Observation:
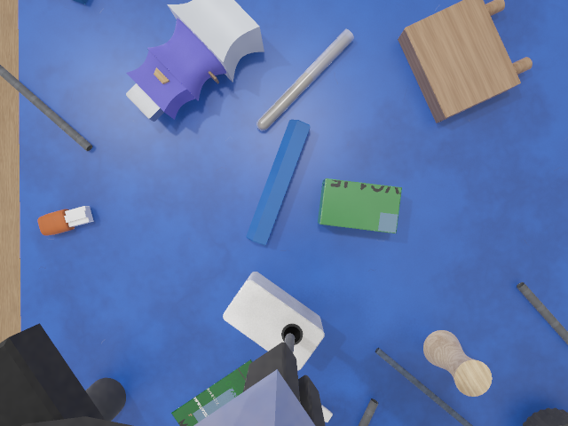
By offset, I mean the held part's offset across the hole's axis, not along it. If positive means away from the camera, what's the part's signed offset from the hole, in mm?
-1.6 mm
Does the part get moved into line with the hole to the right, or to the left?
right
